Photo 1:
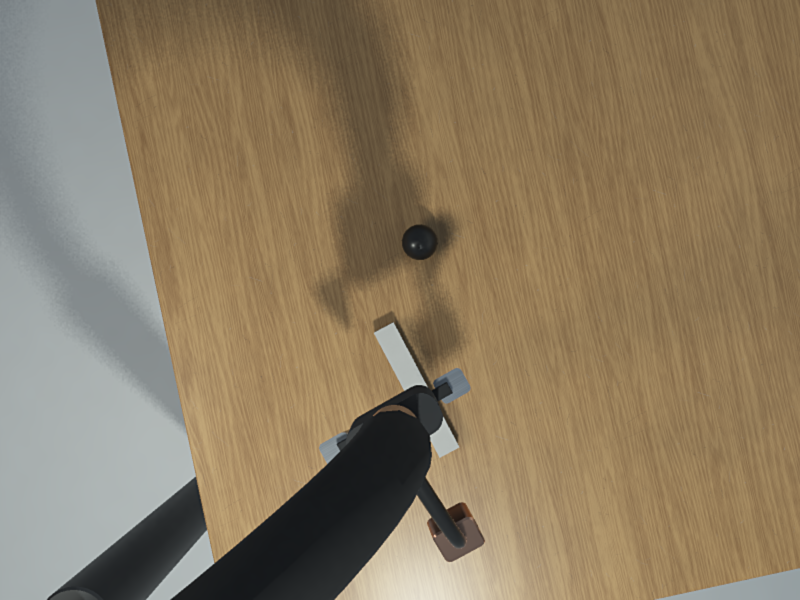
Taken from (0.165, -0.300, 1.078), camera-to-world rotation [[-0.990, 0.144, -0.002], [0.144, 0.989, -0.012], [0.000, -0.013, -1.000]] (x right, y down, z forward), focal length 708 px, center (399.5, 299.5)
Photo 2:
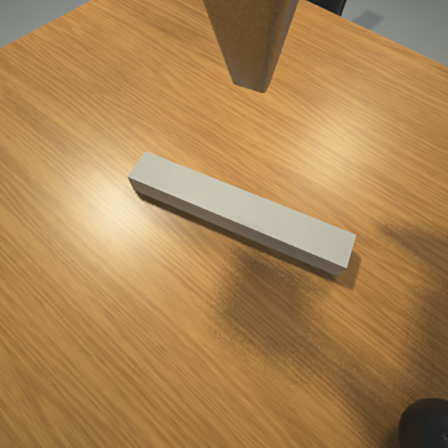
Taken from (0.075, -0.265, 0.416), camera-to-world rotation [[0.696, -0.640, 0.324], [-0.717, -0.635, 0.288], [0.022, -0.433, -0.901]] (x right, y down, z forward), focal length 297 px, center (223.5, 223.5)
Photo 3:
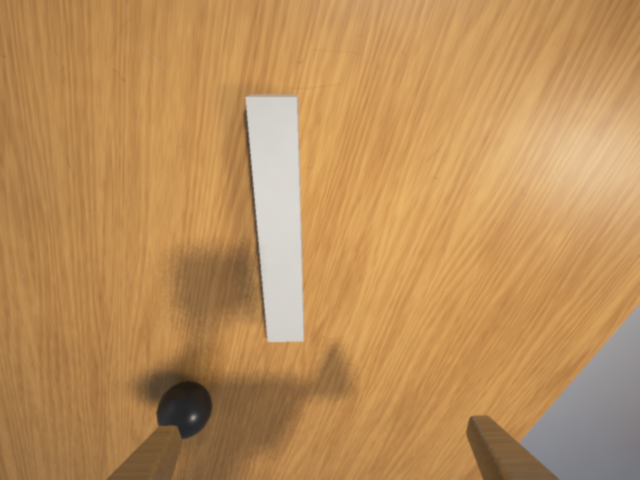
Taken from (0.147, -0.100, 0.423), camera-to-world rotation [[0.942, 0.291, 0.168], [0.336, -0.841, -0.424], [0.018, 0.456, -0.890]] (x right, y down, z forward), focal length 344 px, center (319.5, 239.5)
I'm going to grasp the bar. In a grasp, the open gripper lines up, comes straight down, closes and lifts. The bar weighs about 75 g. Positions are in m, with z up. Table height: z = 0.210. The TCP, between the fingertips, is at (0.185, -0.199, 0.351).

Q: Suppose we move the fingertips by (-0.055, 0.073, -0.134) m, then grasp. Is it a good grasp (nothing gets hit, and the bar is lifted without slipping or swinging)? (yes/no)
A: yes

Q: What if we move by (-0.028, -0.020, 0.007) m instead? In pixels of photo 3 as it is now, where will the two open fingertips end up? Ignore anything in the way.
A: (74, 474) and (367, 464)

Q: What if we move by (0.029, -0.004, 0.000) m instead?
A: (263, 457) and (535, 448)
